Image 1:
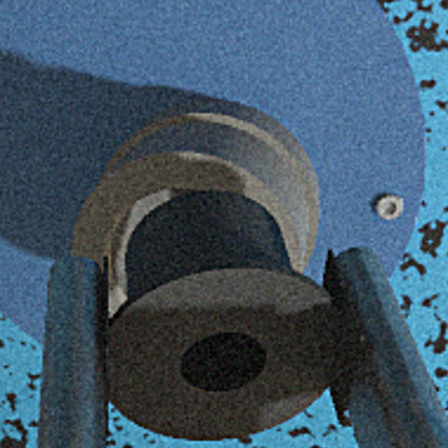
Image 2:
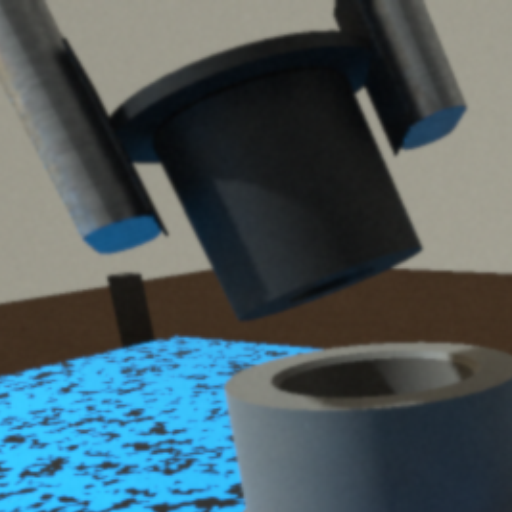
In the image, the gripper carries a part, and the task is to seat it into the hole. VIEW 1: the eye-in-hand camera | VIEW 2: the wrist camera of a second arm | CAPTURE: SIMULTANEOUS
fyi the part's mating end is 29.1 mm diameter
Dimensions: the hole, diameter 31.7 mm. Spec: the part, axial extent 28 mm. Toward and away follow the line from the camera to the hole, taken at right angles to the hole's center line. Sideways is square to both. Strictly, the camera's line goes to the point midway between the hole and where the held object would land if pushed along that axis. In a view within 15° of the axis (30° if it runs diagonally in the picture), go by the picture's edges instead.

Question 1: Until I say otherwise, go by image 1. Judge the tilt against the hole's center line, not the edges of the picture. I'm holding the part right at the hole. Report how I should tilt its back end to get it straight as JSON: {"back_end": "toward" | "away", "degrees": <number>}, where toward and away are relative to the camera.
{"back_end": "toward", "degrees": 8}

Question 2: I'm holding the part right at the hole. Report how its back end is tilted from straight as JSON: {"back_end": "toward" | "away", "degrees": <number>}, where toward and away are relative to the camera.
{"back_end": "away", "degrees": 8}

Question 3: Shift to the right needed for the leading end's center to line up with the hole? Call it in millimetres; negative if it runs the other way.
-3

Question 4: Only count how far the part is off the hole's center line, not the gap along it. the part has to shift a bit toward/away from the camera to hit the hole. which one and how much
away, 11 mm

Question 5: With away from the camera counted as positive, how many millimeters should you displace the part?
11 mm

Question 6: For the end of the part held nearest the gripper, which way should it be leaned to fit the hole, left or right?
left
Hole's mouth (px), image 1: (184, 262)
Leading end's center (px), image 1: (204, 255)
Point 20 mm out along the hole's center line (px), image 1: (163, 304)
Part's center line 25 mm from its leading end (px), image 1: (220, 348)
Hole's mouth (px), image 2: (377, 371)
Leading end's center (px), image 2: (332, 284)
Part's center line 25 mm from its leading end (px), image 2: (255, 118)
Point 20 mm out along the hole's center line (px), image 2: (363, 248)
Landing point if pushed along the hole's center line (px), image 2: (346, 388)
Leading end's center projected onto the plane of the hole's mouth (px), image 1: (218, 224)

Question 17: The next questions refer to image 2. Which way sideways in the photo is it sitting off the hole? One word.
left

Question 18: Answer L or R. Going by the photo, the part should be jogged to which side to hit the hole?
R

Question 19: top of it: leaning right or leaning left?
left

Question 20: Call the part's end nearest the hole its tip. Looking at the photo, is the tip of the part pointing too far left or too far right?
It's pointing too far right.

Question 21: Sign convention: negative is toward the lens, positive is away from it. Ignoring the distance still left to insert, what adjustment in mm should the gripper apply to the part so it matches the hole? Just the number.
10

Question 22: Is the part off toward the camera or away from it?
toward
